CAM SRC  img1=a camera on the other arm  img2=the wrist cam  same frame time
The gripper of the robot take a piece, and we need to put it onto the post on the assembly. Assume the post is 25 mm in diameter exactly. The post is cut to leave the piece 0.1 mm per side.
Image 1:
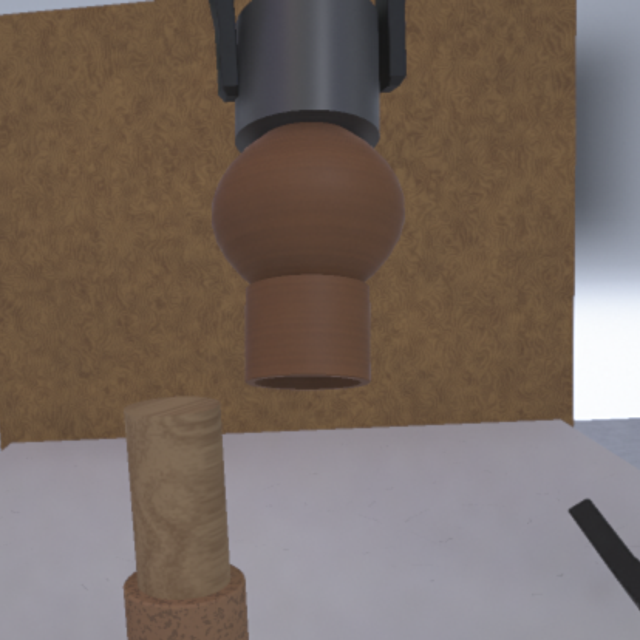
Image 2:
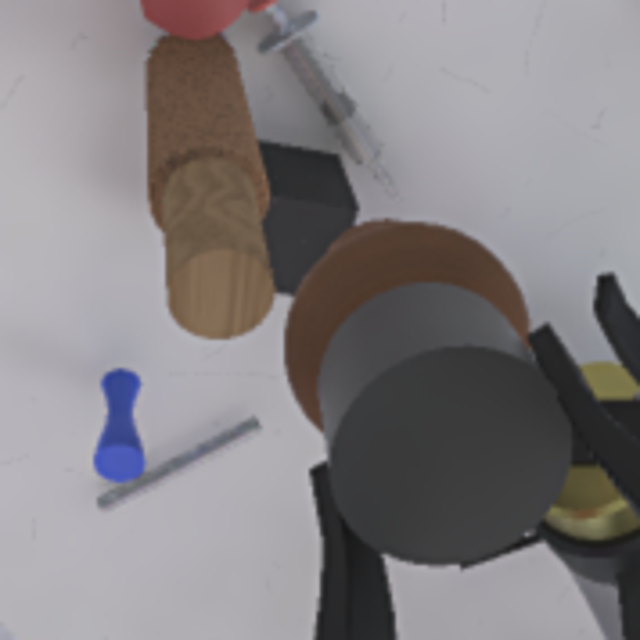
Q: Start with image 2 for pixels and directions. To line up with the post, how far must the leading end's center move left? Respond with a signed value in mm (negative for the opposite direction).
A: 36.6

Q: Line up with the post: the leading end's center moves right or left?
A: Left

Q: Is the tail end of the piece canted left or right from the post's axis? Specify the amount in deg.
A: 1.8° left

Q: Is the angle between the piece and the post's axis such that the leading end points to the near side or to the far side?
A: Far side

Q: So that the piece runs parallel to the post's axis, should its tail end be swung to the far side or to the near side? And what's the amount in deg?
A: 17.4° to the far side
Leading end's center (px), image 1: (307, 383)
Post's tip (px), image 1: (172, 405)
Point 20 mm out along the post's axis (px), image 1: (166, 329)
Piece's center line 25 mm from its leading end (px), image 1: (306, 280)
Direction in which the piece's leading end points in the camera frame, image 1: [-0.02, 0.99, -0.14]
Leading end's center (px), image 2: (383, 282)
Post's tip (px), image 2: (220, 296)
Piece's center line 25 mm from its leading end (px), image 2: (396, 317)
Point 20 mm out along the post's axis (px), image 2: (227, 347)
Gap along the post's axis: 6.6 mm
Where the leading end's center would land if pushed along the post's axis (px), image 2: (377, 267)
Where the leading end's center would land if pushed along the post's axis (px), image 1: (308, 410)
